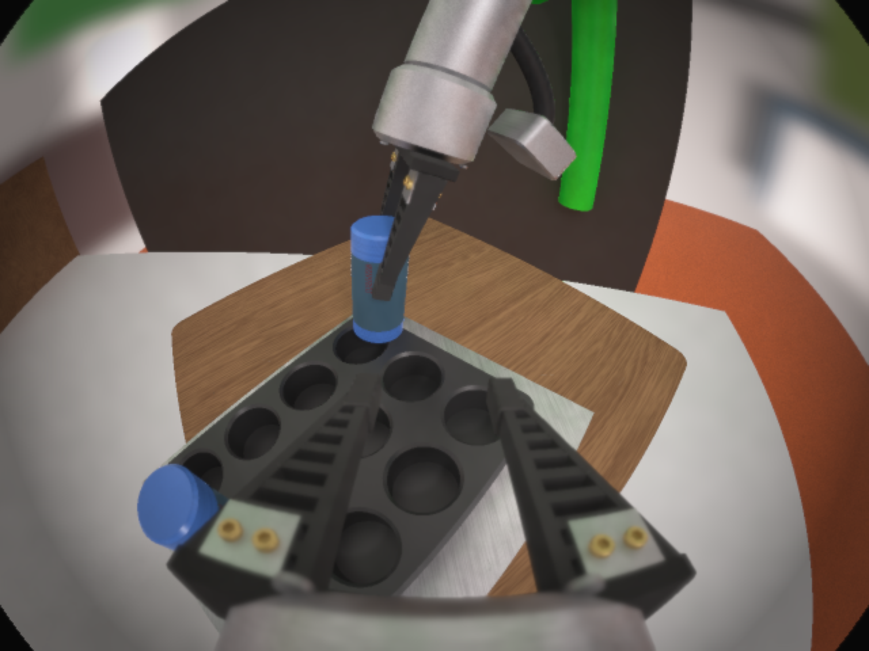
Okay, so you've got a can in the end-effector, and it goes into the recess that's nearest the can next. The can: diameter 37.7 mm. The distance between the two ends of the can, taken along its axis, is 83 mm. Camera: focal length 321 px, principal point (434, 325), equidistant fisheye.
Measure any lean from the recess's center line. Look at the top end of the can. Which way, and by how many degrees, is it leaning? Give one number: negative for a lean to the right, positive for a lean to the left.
-9°
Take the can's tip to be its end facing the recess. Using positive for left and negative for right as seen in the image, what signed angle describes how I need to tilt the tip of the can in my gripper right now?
-9°
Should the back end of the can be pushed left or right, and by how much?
Left, 9°
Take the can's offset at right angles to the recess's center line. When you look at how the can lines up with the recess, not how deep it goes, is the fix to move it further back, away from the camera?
No
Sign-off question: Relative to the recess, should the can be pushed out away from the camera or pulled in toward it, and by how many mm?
In toward the camera, 9 mm
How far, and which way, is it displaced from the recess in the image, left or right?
15 mm right
